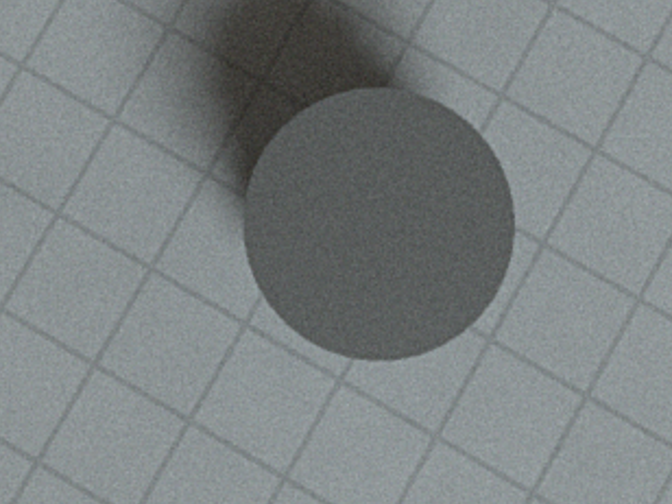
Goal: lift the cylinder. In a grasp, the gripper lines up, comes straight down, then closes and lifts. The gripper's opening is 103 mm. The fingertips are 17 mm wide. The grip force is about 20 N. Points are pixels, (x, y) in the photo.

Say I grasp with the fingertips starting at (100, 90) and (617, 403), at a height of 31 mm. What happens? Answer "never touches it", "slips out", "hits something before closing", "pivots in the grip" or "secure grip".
secure grip
